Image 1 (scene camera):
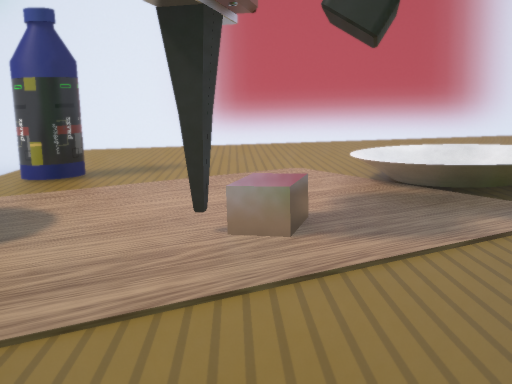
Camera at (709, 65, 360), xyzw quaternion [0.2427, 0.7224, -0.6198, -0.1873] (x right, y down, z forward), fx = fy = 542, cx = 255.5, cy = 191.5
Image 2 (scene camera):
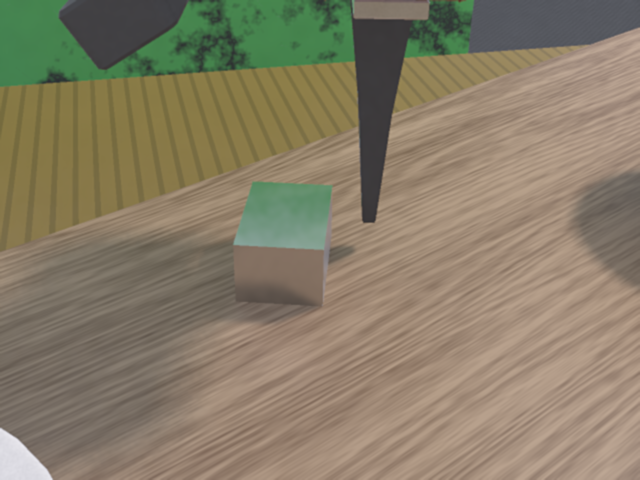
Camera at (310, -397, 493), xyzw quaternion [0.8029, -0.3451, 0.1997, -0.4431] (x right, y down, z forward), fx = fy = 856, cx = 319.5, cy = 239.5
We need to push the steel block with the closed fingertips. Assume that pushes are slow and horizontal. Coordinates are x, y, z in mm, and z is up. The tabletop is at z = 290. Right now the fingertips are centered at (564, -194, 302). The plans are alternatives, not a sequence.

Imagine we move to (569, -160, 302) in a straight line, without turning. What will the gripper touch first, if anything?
Nothing

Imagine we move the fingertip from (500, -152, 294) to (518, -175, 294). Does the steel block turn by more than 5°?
No

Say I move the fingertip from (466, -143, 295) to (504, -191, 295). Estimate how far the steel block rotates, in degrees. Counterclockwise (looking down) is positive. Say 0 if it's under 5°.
24

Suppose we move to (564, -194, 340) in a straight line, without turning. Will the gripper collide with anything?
No

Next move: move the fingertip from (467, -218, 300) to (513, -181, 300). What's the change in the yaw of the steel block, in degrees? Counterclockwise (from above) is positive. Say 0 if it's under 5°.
-8

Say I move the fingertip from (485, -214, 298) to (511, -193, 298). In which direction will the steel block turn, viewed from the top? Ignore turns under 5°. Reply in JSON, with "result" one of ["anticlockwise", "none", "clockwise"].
{"result": "none"}

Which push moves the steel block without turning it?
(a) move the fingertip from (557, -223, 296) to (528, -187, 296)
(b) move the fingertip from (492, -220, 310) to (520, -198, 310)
(a)

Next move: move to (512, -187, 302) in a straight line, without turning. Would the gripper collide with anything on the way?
Yes

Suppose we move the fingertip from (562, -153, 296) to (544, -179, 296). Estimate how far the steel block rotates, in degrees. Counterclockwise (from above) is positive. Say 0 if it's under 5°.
-11

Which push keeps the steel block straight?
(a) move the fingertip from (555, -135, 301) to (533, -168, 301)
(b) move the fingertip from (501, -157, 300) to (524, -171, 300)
(a)

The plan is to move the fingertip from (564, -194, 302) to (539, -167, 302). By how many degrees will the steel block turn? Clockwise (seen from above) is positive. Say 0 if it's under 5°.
-35

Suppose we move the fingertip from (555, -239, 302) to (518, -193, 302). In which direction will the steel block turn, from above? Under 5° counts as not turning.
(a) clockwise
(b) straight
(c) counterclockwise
a
